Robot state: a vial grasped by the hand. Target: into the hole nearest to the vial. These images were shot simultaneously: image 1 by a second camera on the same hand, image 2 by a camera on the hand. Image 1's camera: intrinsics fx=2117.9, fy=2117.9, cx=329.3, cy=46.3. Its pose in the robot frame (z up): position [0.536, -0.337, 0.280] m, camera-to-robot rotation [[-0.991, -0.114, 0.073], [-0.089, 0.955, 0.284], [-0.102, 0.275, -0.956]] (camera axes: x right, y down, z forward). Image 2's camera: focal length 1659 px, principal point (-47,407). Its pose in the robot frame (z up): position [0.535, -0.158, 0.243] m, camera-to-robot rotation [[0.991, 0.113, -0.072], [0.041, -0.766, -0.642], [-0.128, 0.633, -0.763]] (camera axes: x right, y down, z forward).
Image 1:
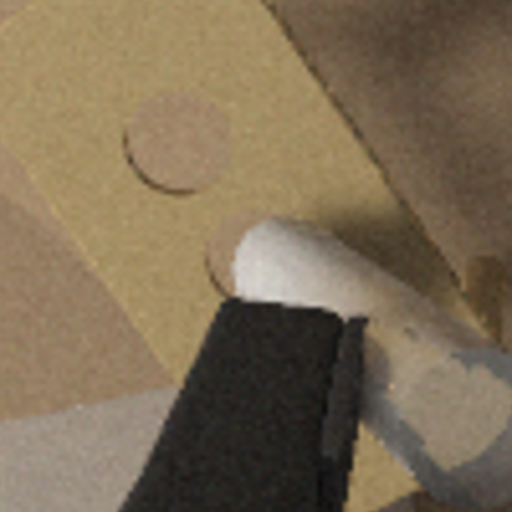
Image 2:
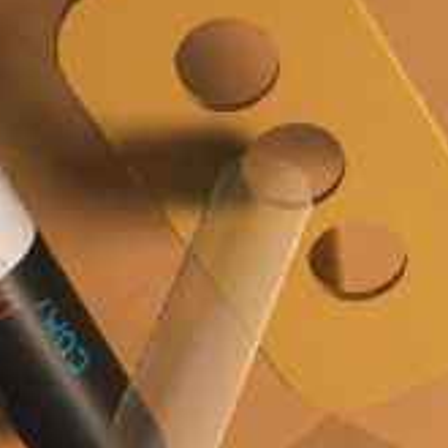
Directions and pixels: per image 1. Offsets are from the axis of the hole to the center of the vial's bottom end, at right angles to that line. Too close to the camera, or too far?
Too close.

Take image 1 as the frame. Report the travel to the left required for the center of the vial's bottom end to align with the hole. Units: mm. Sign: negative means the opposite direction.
2.5

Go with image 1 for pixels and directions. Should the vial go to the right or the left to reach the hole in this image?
The left

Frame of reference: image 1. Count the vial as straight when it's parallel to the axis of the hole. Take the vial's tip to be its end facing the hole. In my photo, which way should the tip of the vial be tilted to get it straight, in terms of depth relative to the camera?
Toward the camera

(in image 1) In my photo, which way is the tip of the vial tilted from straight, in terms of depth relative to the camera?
Away from the camera

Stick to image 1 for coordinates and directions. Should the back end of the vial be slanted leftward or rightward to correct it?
It should be slanted leftward.

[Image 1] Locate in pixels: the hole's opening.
(259,260)

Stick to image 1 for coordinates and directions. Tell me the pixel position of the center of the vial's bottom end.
(283,267)

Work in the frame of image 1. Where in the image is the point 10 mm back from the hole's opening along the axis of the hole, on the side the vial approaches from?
(245,298)

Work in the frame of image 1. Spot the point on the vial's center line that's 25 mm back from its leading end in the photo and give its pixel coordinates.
(329,305)

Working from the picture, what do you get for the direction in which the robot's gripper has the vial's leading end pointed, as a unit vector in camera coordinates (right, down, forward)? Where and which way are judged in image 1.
[-0.18, -0.03, 0.98]

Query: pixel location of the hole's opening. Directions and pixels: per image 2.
(294,167)

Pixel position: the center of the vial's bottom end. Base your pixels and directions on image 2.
(268,184)

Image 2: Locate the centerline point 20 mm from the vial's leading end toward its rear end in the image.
(212,319)

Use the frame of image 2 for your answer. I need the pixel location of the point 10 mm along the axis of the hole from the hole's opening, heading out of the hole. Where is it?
(296,216)

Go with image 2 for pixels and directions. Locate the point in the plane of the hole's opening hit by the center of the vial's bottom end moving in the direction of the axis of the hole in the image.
(267,170)

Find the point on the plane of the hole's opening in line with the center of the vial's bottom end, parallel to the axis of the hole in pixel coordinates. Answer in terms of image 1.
(287,256)

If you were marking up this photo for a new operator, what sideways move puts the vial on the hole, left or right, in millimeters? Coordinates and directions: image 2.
Right, 2.9 mm

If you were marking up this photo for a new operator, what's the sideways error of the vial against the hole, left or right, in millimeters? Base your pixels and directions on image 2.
Left, 2.9 mm
